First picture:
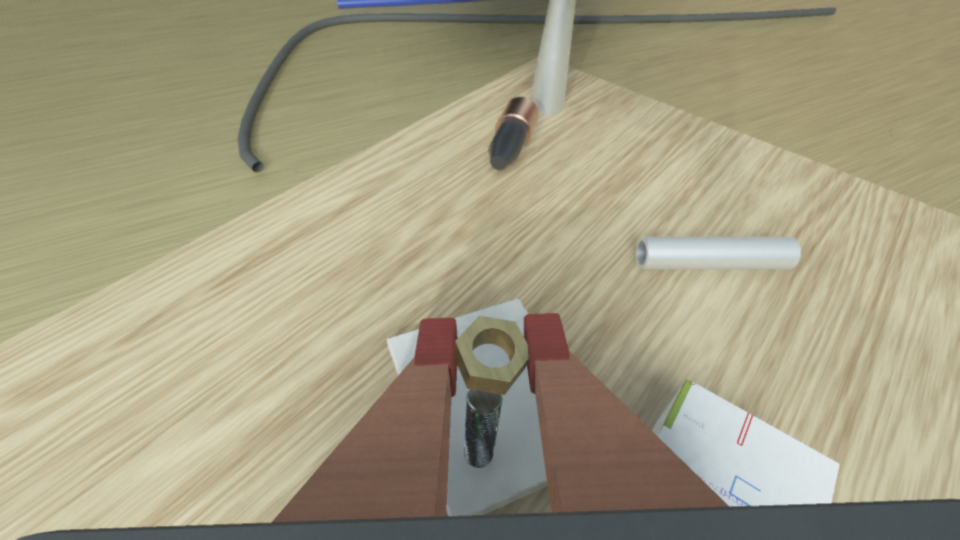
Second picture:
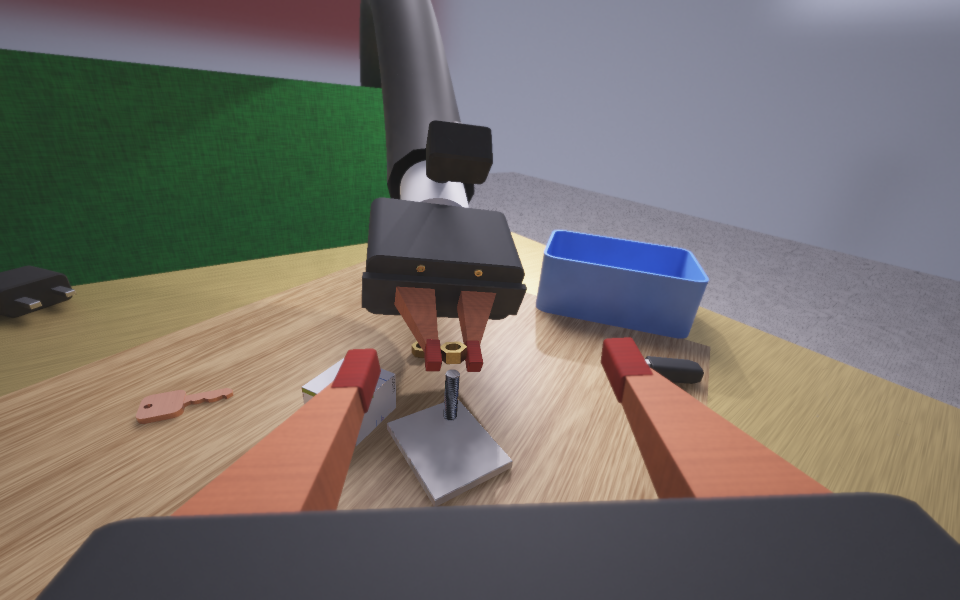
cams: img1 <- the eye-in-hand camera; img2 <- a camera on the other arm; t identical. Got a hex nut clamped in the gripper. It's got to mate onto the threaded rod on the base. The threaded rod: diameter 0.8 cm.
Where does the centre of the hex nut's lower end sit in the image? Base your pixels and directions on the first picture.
(489, 362)
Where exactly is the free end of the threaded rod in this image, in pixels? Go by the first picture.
(484, 395)
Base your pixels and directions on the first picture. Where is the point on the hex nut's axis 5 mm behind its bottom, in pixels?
(492, 351)
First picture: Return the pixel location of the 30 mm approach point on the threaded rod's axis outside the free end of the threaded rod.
(493, 310)
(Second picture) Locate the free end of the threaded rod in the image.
(452, 373)
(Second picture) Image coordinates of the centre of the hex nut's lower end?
(453, 358)
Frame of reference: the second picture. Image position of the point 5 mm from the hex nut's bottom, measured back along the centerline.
(453, 350)
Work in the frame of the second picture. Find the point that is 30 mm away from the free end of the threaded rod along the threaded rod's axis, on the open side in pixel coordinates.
(455, 325)
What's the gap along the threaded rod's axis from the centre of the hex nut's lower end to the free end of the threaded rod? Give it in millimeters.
11 mm
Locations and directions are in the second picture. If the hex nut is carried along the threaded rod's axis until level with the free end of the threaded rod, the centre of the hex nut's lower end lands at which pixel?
(452, 375)
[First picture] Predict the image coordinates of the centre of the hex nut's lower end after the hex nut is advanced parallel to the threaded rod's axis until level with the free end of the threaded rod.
(486, 389)
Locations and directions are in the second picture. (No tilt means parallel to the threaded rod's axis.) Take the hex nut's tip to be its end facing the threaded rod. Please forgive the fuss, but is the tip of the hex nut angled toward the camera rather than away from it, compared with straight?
Yes
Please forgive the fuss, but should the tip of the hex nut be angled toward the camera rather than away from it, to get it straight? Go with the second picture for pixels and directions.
No
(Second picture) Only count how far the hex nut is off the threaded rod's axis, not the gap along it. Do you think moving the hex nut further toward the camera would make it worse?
Yes
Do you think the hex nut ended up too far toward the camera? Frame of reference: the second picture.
Yes
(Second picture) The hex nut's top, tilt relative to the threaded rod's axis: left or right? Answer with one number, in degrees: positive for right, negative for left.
-4.5
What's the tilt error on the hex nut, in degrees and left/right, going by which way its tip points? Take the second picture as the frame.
4.5° right
